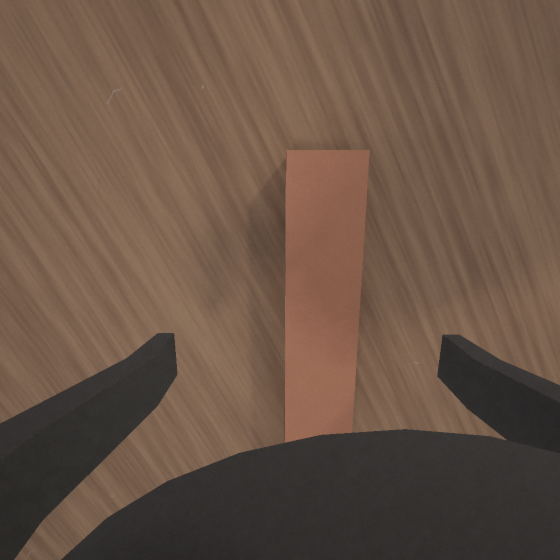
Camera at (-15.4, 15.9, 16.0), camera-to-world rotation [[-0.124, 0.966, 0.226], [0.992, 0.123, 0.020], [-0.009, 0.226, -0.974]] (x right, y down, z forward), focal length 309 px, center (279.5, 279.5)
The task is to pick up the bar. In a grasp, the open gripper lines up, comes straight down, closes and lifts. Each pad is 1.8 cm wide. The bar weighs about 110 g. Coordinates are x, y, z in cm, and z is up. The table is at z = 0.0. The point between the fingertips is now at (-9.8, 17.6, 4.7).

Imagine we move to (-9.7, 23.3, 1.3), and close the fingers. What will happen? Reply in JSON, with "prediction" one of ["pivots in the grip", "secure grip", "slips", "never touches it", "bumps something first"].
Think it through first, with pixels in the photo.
Open fingertips: (309, 338) and (515, 339)
Their height above the table: 1.3 cm
Way in: a finger hits the bar at (311, 327).
Answer: {"prediction": "bumps something first"}

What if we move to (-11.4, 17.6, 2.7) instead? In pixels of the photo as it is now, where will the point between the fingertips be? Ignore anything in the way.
(308, 302)

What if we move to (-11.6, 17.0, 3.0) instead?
(297, 298)

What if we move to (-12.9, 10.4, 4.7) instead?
(128, 258)
